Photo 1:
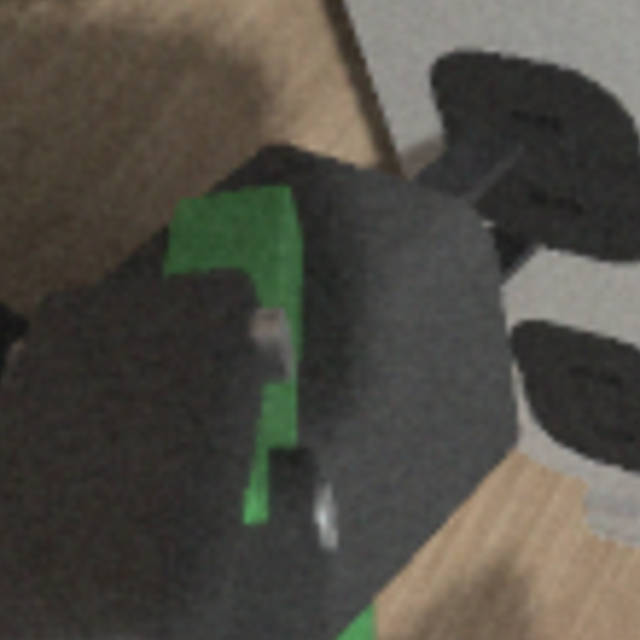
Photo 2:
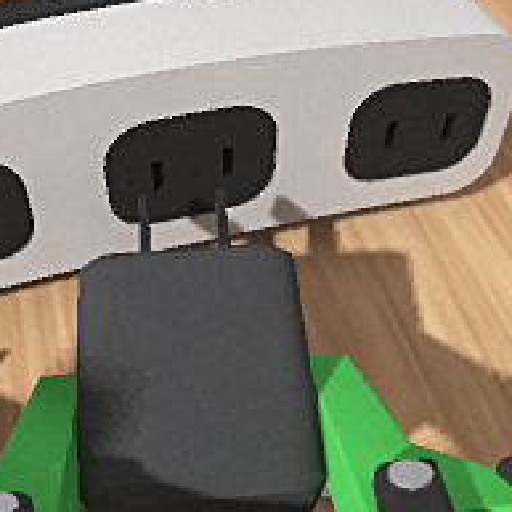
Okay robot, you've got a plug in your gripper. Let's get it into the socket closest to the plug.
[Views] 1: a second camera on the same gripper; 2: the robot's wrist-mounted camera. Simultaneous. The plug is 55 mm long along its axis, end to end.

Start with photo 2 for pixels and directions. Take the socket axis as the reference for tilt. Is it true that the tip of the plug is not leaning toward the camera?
No
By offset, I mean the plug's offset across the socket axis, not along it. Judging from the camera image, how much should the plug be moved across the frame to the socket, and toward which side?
4 mm toward the right
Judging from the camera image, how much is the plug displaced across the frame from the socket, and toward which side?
4 mm toward the left
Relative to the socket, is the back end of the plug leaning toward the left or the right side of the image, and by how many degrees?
Toward the left side, 13 degrees
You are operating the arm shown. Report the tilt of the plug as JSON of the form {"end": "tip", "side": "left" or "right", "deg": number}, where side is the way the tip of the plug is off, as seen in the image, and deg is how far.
{"end": "tip", "side": "right", "deg": 13}
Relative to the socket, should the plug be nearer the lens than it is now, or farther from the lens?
Farther
